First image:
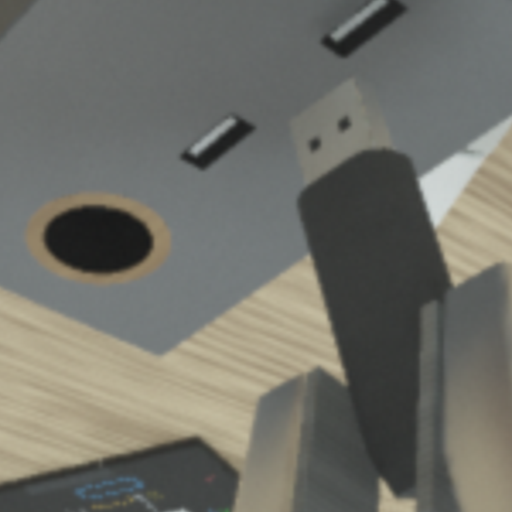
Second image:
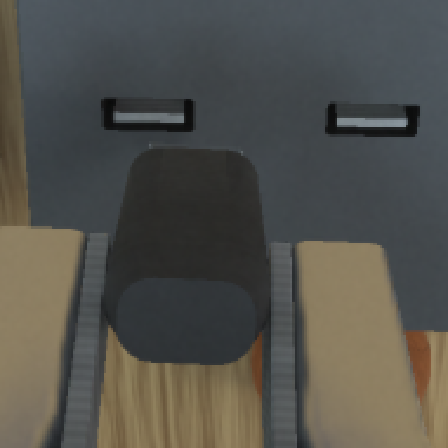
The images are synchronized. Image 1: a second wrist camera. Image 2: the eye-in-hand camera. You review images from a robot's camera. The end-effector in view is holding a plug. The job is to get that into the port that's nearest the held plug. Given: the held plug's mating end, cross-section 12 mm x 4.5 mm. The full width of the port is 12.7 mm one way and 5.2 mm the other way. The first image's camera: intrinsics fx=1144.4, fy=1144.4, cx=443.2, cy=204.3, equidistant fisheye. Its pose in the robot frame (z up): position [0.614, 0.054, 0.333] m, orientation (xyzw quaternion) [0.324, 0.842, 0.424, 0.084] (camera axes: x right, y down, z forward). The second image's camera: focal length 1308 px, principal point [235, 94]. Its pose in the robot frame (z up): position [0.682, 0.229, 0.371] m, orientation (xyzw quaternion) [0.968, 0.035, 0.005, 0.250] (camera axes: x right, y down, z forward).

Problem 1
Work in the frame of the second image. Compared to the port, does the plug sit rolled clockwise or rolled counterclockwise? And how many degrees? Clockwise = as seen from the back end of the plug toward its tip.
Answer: clockwise, 2.0 deg
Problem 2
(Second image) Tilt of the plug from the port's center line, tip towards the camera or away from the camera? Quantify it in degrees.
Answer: away, 15.8 deg
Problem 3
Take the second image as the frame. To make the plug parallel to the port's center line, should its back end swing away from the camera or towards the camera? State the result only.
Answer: away
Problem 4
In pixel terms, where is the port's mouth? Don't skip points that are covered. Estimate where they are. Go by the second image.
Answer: [148, 114]
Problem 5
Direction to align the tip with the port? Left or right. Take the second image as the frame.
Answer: left
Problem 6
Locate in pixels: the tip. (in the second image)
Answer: [194, 160]
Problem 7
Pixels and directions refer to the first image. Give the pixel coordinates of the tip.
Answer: [329, 102]
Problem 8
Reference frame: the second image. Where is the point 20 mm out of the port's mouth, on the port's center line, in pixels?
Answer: [137, 195]
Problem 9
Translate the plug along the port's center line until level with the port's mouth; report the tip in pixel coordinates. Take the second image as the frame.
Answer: [197, 120]
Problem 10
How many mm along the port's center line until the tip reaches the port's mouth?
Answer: 10.4 mm
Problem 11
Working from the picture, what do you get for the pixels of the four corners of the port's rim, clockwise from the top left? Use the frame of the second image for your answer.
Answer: [101, 97], [194, 99], [194, 132], [102, 129]
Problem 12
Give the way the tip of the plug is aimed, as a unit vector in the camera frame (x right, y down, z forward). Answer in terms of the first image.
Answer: [-0.29, -0.86, 0.42]
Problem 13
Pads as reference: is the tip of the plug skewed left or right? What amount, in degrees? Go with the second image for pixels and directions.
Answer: 0.0 deg
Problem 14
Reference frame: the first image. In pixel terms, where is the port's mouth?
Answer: [363, 25]
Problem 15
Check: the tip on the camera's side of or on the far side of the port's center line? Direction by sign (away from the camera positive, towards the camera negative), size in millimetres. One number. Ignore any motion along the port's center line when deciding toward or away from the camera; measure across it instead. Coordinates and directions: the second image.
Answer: +0.2
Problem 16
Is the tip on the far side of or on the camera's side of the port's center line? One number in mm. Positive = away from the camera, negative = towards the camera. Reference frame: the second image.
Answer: +0.2
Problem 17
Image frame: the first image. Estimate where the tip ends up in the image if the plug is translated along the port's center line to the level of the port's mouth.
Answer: [325, 50]
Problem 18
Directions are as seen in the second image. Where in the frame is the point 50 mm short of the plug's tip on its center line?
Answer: [186, 309]
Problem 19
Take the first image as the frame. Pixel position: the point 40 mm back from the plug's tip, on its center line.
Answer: [414, 380]
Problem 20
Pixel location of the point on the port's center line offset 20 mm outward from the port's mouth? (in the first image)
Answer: [377, 131]
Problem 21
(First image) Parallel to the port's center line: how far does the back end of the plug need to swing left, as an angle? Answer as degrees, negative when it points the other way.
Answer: +9.3
